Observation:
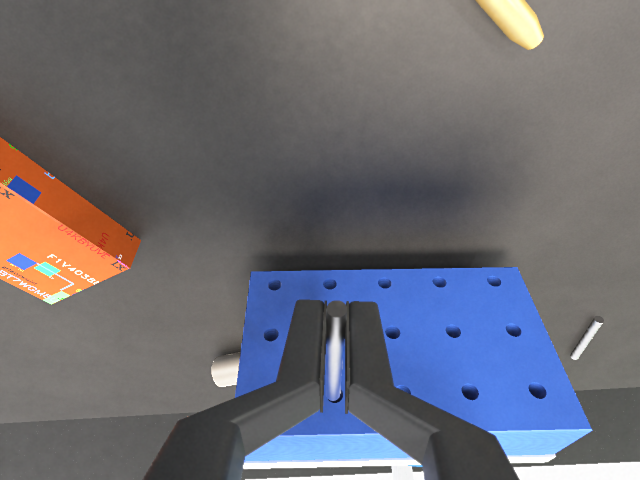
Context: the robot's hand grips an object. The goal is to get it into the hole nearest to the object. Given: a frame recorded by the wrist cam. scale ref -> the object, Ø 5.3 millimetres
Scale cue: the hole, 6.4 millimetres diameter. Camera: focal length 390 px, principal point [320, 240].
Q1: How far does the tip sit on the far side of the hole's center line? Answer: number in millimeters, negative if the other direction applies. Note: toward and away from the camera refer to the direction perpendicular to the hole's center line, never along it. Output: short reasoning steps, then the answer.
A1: Tip at [332, 393], hole at [334, 394]
Gap along the axis ≈ 9.2 mm
Pushed straight in, it lands at [332, 402]
Its miss has a component of 8.6 px toward the camera
Scale that way ≈ 2.67 px/mm
Offset = 8.6 / 2.67 = 3.2 mm
So: -3.2

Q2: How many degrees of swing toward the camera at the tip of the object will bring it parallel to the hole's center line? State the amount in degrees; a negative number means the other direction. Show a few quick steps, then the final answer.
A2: Tip at [332, 393]
50 mm back along its center line: [336, 316]
If it were straight, that would be at [336, 320]
The difference has a component of 3.5 px away from the camera
At about 3.3 px/mm, that's 3.5 / 3.3 = 1.1 mm
Its tail end leans asin(1.1 / 50) = 1° that way, so its tip points toward the camera
So: -1

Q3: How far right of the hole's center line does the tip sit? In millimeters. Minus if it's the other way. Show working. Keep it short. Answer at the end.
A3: Tip at [332, 393], hole at [334, 394]
Gap along the axis ≈ 9.2 mm
Pushed straight in, it lands at [332, 402]
Its miss has a component of 1.9 px left
Scale that way ≈ 2.65 px/mm
Offset = 1.9 / 2.65 = 0.7 mm
So: -0.7
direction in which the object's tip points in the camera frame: [0.00, 0.69, 0.72]
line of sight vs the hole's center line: 21 degrees
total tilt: 1 degree
